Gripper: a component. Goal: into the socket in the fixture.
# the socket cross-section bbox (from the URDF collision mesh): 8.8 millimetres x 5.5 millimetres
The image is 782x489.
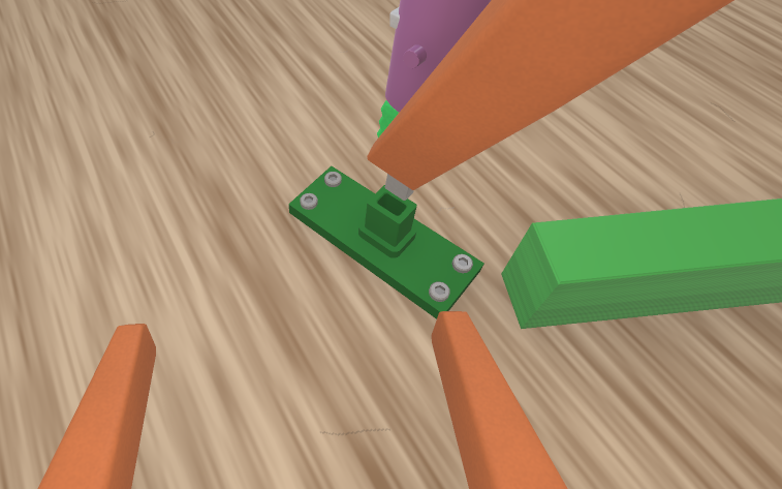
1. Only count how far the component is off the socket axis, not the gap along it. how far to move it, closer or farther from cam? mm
farther, 4.9 mm
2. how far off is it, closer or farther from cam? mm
closer, 4.9 mm
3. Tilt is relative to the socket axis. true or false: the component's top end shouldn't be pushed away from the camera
true
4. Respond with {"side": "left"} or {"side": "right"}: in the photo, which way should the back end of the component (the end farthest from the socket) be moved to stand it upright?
{"side": "left"}
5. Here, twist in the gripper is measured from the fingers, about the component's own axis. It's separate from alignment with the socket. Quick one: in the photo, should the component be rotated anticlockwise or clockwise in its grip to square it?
It should be rotated anticlockwise in its grip.
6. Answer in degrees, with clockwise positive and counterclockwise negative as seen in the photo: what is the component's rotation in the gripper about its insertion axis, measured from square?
+18°
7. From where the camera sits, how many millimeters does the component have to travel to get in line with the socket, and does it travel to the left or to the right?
1.4 mm, to the left
